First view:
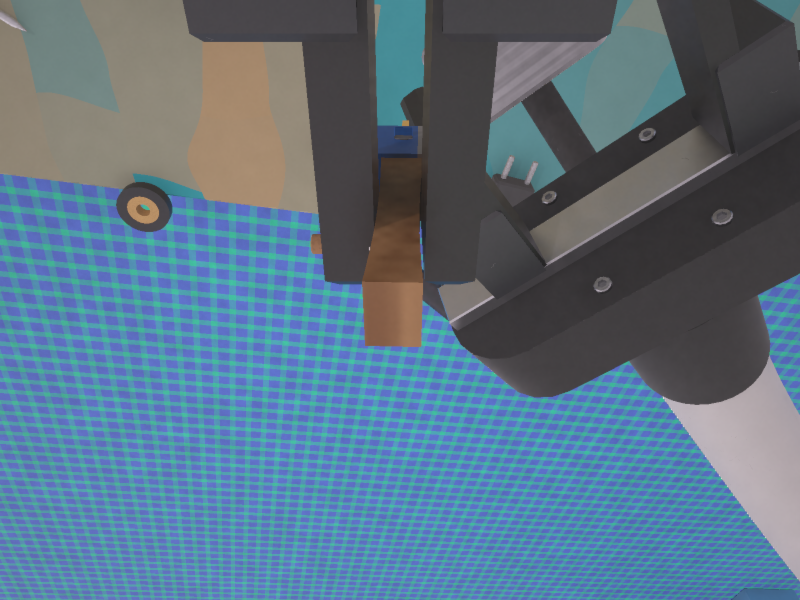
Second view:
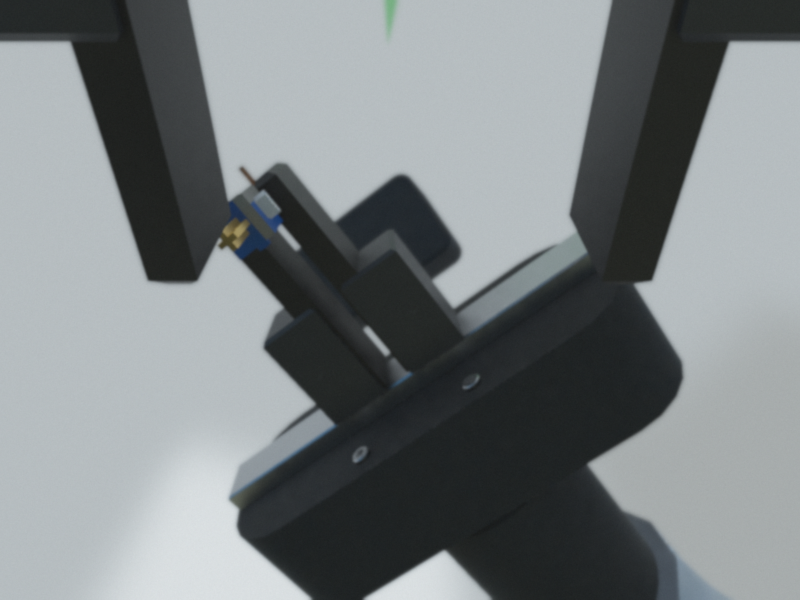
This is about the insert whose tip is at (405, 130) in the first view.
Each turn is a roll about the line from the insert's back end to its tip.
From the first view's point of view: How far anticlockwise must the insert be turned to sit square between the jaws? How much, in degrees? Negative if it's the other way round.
0
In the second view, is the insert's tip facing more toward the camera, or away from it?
Toward
